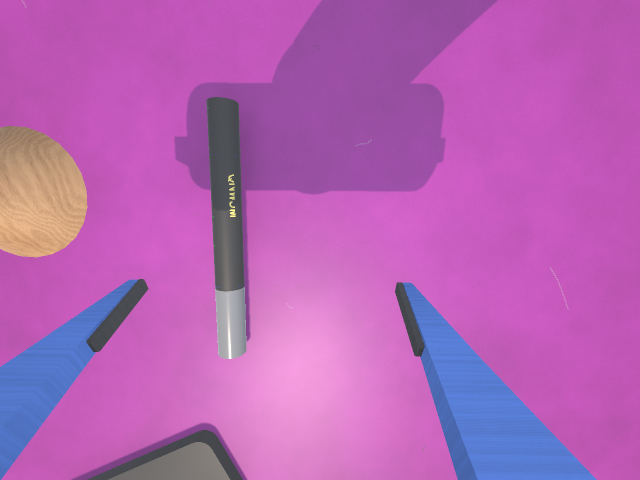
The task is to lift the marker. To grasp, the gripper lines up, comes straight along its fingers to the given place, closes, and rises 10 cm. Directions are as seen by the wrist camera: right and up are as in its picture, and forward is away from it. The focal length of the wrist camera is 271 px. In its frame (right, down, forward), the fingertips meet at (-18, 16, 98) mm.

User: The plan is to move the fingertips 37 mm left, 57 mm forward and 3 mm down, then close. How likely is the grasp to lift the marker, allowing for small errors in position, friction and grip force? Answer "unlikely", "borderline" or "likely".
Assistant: likely

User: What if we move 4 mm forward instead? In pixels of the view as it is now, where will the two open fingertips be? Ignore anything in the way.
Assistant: (153, 281) and (392, 284)

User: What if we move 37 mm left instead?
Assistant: (46, 283) and (293, 286)
